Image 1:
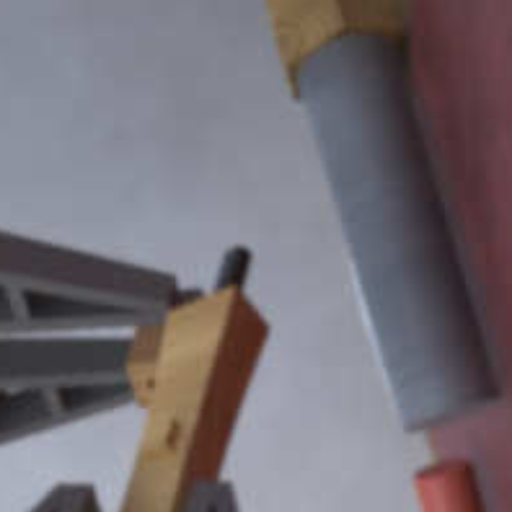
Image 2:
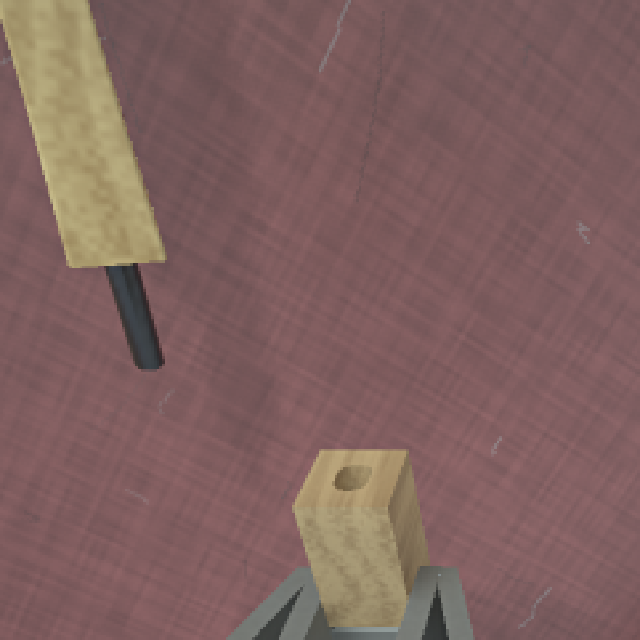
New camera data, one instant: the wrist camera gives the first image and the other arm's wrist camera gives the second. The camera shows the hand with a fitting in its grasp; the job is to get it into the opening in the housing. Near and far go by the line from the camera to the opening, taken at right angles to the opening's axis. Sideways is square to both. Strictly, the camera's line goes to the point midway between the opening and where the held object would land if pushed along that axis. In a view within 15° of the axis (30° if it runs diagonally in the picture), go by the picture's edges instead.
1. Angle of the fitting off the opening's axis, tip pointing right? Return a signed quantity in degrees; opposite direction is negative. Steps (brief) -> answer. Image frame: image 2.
Tip at [148, 359]
30 mm back along its center line: [57, 46]
If it were straight, that would be at [22, 29]
The difference has a component of 31.9 px right
At about 13.18 px/mm, that's 31.9 / 13.18 = 2.4 mm
Its back end leans asin(2.4 / 30) = 5° that way, so its tip points left
So: -5
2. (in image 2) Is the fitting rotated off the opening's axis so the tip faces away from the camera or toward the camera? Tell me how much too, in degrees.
11° away
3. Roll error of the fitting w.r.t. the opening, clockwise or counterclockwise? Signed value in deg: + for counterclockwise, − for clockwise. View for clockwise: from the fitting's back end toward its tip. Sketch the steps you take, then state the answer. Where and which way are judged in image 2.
Across its tip, its midline runs from [133, 361] to [164, 357]
Matched to the opening, that would run from [134, 357] to [163, 361]
So it's rolled about 26° counterclockwise
So: 26
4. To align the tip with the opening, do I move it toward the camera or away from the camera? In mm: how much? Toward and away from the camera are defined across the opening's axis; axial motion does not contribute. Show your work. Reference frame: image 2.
Image 2: tip at [148, 359], opening at [352, 477]
Image 1: tip at [238, 256], opening at [163, 385]
Let g be the gap along the axis, d the offset away from image 2's camera, and s the offset to the right in image 2
s ≈ -15.4 mm
In image 2 it looks 16.1 mm out along the axis: 0.86 g + 0.51 d + 0.05 s = 16.1
In image 1 it looks -20.6 mm out along the axis: 0.6 g - 0.58 d + 0.54 s = -20.6
Solving: g = 4.4 mm, d = 25.7 mm
So: 25.7 mm toward
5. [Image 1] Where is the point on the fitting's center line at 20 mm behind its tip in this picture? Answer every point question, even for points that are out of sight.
[210, 351]
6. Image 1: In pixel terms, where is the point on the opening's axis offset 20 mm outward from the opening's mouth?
[145, 463]
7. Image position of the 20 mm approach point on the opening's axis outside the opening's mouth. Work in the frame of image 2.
[301, 271]
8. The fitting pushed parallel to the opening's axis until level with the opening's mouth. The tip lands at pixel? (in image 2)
[163, 397]
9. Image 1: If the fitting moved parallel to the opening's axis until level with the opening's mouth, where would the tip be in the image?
[240, 241]
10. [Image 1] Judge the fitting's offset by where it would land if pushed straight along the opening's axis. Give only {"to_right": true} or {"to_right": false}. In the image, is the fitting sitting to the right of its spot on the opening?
{"to_right": true}
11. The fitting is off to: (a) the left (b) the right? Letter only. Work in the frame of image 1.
b
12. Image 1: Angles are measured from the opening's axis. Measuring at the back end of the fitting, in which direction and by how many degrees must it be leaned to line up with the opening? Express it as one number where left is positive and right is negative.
-4°
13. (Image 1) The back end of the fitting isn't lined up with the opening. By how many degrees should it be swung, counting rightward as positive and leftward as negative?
+4°
